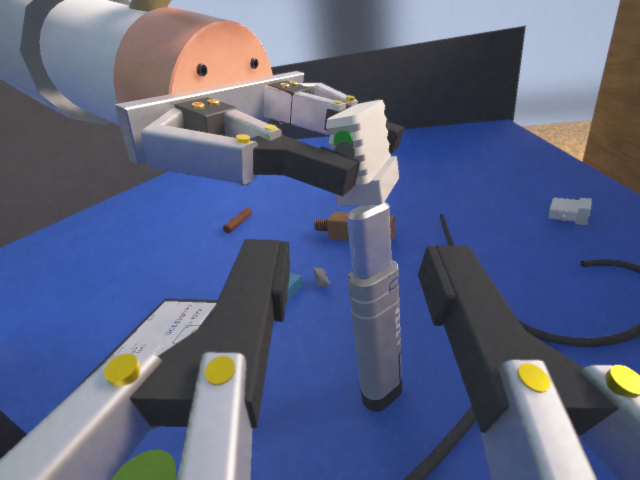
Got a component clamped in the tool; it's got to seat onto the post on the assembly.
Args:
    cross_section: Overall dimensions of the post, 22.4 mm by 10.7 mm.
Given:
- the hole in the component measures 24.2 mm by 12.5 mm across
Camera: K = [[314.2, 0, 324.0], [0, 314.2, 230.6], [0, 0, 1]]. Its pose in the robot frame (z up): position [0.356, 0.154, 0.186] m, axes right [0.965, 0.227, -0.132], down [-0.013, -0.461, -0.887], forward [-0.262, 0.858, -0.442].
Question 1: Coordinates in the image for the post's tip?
(367, 206)

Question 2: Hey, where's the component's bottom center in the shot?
(369, 191)

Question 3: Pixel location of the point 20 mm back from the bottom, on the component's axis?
(362, 147)

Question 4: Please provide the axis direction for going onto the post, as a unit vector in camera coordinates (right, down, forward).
[0.13, 0.89, 0.44]

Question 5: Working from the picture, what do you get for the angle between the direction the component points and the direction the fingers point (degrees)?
67

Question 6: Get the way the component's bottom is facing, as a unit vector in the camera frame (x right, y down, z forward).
[0.21, 0.88, 0.43]

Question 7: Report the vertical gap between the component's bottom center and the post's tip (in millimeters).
6.8

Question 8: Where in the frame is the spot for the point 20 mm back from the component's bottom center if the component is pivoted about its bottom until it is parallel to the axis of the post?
(366, 146)

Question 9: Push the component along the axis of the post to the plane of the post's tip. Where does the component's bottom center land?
(370, 205)

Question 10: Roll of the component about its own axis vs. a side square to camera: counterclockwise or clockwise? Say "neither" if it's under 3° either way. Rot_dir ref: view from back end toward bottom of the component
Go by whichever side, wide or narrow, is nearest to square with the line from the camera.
Clockwise

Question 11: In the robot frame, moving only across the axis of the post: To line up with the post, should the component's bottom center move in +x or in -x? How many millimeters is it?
1.1 mm -x

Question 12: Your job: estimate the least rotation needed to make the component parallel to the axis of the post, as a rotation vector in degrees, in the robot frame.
[-1, 4, 0]

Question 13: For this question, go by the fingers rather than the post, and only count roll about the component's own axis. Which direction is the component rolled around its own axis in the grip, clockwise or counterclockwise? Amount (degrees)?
6° counterclockwise

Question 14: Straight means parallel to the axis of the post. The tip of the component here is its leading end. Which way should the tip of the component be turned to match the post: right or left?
Left

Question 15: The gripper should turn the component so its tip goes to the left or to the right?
So the tip goes to the left.

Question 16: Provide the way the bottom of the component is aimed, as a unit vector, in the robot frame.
[0.08, 0.01, -1.00]

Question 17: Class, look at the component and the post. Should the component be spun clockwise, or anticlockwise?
clockwise

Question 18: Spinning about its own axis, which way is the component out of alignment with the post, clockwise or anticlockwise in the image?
It's out anticlockwise.

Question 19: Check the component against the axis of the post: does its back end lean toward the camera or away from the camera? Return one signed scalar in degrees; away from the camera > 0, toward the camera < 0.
0

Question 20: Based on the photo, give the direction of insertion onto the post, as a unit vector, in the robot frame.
[0.00, 0.00, -1.00]
